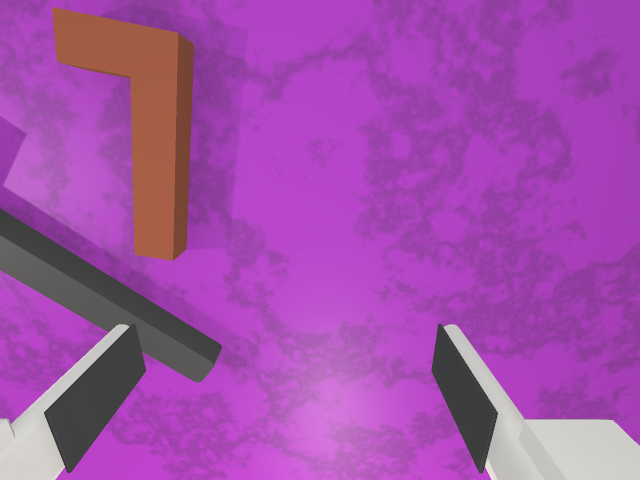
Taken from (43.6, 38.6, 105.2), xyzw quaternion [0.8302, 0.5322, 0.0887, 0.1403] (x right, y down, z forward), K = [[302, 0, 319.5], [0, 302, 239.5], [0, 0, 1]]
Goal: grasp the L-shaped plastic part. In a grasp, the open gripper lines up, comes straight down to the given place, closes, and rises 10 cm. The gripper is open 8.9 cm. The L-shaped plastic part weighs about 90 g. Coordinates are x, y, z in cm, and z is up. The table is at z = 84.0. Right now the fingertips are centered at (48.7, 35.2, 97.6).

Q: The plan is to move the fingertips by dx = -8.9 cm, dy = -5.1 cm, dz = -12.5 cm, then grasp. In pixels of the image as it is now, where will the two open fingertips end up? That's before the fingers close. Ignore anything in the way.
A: (101, 137) and (242, 137)

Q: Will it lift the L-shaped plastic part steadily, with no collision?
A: Yes.

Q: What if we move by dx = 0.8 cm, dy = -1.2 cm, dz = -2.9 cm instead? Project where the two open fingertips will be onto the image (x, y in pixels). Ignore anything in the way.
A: (169, 325) and (388, 326)

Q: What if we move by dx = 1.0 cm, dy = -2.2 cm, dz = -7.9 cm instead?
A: (197, 283) and (352, 283)

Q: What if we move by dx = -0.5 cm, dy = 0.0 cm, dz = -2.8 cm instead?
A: (174, 289) and (404, 289)

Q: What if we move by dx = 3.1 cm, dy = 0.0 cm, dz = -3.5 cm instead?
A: (227, 348) and (427, 348)

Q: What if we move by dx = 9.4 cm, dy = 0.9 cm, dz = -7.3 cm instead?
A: (309, 378) and (452, 378)

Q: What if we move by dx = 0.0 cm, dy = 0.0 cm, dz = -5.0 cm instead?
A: (202, 275) and (395, 275)

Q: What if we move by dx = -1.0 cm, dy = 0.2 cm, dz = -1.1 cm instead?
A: (147, 300) and (419, 300)
